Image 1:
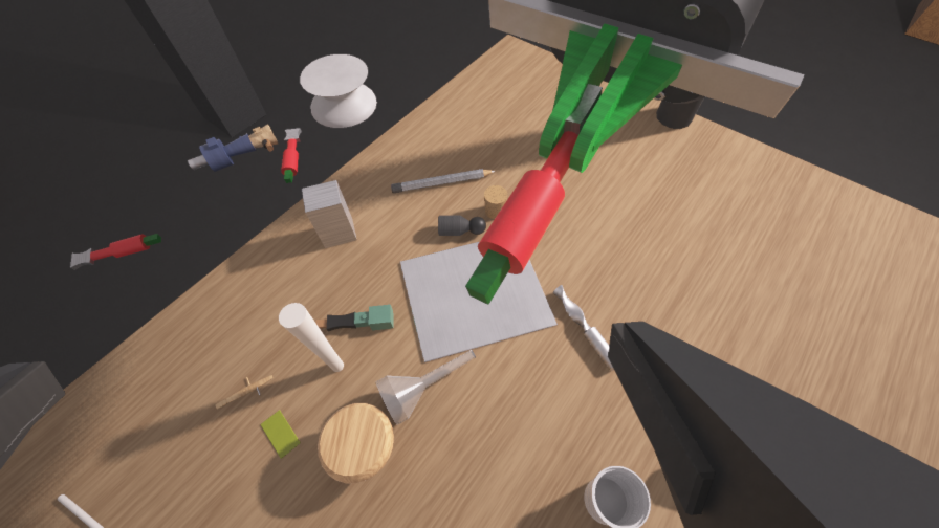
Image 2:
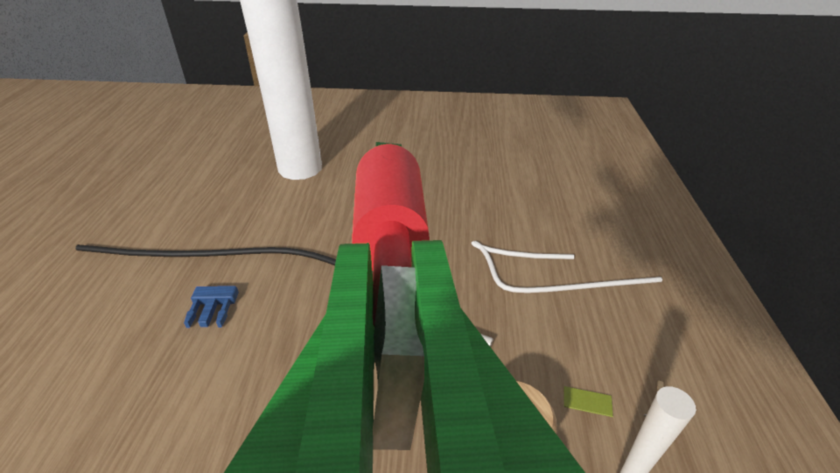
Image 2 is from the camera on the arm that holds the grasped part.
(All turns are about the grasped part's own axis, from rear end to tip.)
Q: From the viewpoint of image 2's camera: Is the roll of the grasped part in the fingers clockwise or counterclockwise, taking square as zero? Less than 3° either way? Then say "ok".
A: Clockwise

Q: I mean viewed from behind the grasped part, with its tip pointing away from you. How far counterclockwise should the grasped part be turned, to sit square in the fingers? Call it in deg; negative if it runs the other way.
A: 7.5
